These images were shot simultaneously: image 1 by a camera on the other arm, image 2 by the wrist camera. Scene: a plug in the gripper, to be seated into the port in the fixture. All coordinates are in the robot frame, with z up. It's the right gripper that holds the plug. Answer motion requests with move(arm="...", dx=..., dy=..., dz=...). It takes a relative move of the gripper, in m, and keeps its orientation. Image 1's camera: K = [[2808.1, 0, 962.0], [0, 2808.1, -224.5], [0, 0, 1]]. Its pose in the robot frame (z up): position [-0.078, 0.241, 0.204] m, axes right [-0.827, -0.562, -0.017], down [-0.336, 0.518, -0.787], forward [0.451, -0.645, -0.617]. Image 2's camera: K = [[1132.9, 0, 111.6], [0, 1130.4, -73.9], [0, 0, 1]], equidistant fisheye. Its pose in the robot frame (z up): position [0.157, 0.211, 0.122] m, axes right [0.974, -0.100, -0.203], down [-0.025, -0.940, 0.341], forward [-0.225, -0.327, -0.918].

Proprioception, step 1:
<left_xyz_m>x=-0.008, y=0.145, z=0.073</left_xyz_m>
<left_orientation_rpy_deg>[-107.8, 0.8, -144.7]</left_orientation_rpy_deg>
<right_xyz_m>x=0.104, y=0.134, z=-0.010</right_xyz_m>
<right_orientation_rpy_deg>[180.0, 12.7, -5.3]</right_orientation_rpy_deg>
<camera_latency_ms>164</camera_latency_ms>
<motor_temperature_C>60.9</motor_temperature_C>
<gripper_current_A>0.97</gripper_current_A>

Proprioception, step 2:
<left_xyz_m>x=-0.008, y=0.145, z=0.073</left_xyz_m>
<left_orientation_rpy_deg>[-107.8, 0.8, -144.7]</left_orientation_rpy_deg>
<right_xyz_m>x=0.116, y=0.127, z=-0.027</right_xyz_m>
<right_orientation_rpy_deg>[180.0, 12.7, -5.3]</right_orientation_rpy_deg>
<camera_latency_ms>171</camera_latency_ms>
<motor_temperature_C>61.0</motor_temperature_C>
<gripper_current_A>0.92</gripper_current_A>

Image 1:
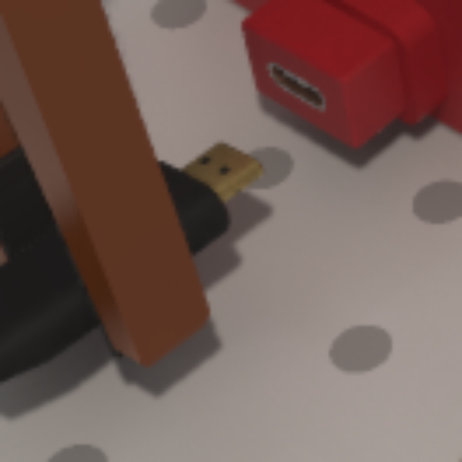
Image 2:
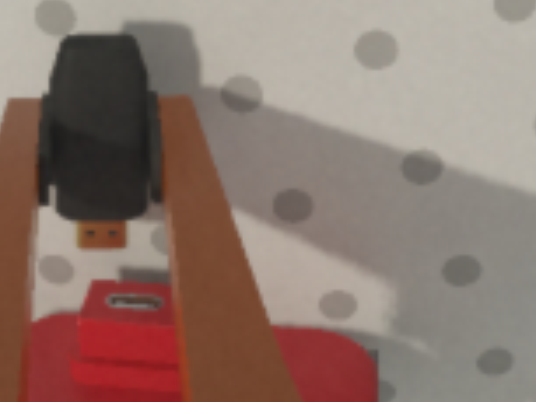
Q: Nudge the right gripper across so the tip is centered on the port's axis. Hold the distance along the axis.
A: move(arm="right", dx=0.004, dy=0.000, dz=-0.001)
